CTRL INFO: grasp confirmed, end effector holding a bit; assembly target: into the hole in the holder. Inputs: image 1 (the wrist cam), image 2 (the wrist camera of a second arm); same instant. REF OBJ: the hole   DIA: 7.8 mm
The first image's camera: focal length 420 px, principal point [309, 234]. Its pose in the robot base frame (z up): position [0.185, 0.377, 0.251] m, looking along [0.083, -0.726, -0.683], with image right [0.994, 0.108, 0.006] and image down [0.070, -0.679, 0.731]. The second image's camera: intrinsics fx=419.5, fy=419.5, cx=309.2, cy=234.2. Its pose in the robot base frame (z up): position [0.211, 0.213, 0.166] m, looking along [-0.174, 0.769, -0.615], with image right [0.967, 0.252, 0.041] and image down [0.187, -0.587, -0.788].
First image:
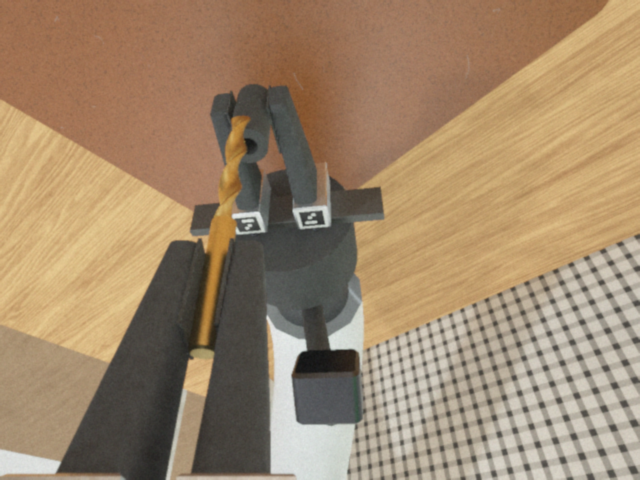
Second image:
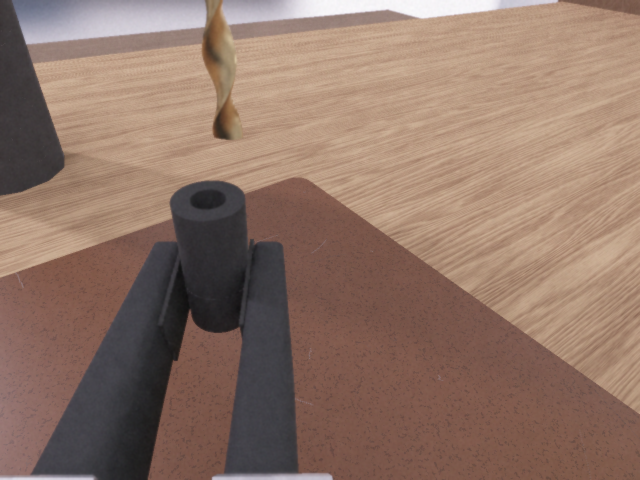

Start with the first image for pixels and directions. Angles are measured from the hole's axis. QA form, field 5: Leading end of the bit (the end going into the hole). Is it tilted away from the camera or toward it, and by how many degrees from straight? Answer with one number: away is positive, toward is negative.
-4°
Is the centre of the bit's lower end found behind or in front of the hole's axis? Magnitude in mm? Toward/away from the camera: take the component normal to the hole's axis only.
15.6 mm in front
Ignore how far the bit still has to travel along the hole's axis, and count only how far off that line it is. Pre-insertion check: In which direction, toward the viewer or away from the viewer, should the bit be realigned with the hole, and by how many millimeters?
Away from the viewer, 15.6 mm
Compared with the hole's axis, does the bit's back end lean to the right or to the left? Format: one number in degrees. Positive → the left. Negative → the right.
-1
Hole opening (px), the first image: [247, 146]
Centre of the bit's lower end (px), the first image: [241, 119]
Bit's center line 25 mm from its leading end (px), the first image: [233, 168]
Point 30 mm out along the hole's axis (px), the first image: [239, 198]
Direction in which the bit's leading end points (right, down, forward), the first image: [-0.01, -0.78, 0.63]
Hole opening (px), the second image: [207, 199]
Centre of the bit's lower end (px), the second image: [228, 136]
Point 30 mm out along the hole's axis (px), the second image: [188, 50]
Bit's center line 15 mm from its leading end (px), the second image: [221, 71]
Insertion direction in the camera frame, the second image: [-0.04, 0.79, 0.61]
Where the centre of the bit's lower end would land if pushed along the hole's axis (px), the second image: [230, 163]
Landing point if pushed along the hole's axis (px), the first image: [243, 108]
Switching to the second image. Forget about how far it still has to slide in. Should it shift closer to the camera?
Yes
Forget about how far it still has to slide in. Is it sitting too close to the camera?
No
